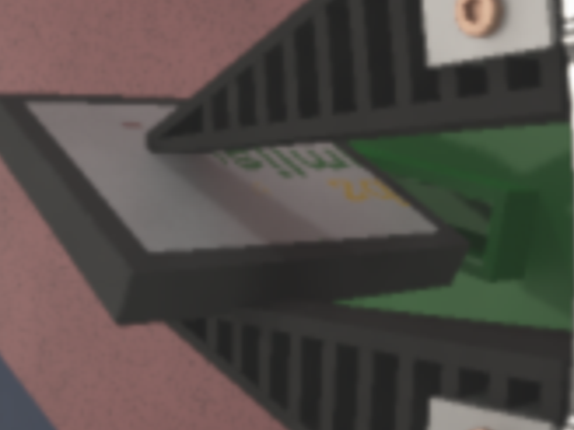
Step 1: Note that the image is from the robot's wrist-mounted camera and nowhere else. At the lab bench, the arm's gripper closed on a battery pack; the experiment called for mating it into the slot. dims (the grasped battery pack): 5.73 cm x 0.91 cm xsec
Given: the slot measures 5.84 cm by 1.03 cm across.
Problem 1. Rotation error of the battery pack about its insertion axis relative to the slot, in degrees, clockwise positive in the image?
+19

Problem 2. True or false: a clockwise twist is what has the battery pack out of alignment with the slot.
True

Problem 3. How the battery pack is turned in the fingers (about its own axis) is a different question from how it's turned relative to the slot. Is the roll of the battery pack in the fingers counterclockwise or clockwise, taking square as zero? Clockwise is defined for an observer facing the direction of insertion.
clockwise

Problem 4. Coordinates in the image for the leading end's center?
(368, 184)

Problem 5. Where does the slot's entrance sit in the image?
(376, 198)

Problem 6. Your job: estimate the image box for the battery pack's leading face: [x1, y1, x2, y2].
[282, 101, 472, 285]

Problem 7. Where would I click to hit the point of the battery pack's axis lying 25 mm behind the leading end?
(276, 186)

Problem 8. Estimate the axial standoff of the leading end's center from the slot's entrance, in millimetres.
4 mm

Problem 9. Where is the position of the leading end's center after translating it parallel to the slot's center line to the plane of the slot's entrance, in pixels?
(380, 184)

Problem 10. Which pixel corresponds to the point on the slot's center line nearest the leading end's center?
(363, 198)

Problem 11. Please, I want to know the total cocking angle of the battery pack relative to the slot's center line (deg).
1 degree
